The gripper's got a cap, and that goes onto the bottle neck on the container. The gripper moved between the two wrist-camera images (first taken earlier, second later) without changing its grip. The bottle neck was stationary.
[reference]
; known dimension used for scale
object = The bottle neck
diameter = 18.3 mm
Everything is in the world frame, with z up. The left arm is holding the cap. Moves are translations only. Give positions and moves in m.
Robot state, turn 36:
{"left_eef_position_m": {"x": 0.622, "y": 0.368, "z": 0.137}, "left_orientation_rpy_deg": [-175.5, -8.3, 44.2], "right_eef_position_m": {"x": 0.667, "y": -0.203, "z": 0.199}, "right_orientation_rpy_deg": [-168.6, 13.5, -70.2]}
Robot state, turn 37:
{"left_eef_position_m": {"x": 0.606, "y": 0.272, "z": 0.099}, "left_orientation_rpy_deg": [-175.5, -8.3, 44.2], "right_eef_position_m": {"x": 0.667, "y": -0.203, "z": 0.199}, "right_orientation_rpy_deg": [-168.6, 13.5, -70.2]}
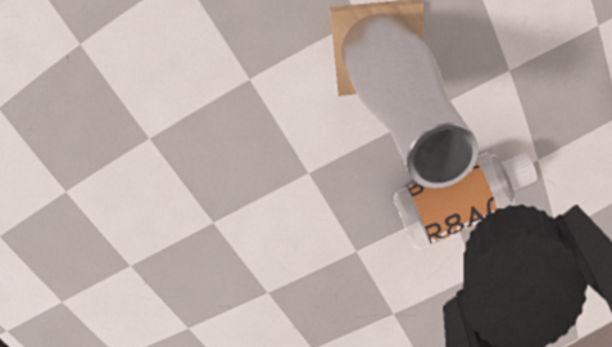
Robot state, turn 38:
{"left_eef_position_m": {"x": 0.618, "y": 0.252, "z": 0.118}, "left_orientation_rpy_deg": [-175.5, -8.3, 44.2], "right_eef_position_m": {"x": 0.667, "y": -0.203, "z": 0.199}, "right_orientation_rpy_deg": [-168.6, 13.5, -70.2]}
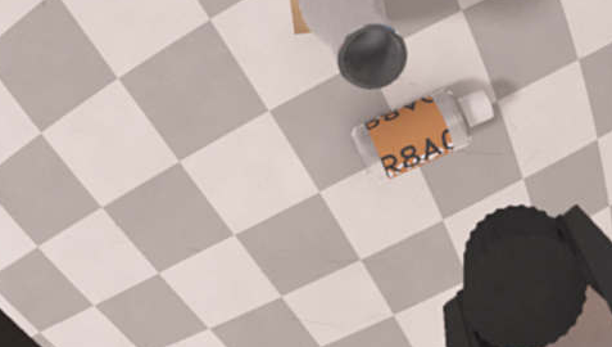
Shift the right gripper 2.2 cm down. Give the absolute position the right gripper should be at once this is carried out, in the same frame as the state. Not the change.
{"x": 0.667, "y": -0.203, "z": 0.177}
